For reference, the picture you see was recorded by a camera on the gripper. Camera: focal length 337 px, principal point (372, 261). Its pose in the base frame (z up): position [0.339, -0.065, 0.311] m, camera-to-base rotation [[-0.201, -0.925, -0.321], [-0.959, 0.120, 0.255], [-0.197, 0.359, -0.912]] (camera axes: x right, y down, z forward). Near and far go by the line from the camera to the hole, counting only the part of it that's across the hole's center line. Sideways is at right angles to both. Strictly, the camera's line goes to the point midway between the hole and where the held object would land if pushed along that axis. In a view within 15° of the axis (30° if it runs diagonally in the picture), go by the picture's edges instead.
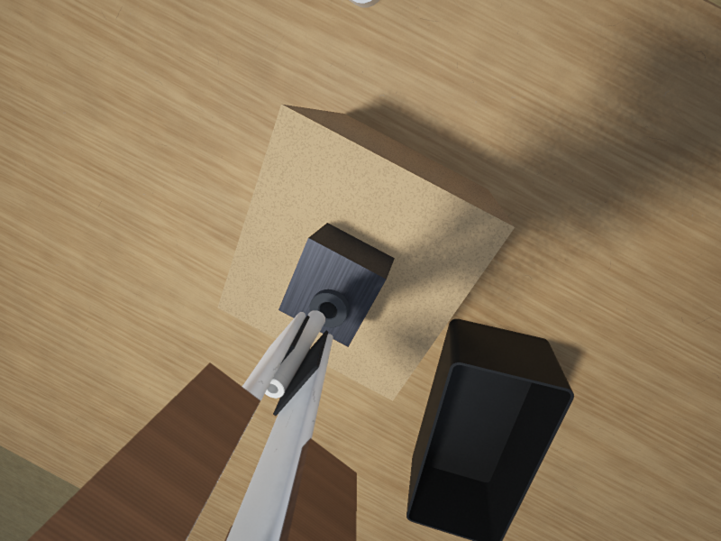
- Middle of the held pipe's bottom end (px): (316, 318)
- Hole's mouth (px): (327, 311)
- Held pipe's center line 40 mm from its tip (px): (281, 373)
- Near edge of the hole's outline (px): (332, 304)
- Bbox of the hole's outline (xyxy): [318, 302, 336, 319]
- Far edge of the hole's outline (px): (323, 317)
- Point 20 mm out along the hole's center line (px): (314, 331)
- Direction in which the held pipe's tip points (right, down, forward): [0.19, -0.38, 0.91]
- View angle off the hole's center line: 35°
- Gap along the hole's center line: 14.6 mm
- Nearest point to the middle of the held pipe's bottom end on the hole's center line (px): (318, 325)

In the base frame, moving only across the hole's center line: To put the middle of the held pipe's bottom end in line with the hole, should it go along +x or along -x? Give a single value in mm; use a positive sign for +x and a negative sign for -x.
-4.0

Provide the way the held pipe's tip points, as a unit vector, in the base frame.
[0.02, 0.01, -1.00]

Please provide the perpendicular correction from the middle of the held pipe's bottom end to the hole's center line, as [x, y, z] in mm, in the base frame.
[-4.0, 0.0, 0.0]

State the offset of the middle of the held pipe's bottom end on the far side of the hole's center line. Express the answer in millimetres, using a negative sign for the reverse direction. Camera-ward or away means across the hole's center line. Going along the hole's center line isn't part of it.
-2.9

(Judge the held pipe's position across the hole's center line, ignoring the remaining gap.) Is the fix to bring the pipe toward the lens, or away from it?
Away from the lens, 2.9 mm.
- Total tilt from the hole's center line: 1°
